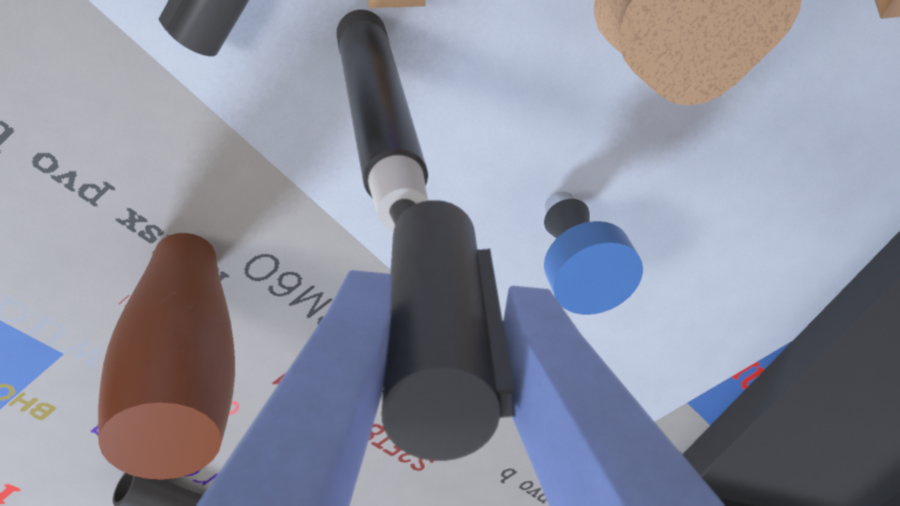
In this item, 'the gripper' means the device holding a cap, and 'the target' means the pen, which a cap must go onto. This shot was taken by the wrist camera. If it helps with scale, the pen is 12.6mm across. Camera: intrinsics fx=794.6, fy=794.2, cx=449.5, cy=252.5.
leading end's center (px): x=434, y=236
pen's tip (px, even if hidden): x=409, y=233
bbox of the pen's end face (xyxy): [400, 226, 418, 240]
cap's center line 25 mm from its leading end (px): x=436, y=301
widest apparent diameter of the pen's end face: 18 px
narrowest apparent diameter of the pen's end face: 14 px
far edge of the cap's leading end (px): x=442, y=272
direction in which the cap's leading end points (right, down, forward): [-0.03, -0.47, 0.88]
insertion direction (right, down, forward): [-0.18, -0.60, 0.78]
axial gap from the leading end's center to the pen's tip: 4.7 mm
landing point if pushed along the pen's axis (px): x=430, y=223
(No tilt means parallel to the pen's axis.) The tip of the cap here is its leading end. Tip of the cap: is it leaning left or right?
Right.
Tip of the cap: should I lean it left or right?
Left.
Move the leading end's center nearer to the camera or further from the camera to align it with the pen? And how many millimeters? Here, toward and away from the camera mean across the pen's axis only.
1.1 mm further
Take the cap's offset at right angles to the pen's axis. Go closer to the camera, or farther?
Farther.
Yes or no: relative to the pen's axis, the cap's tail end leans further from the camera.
no
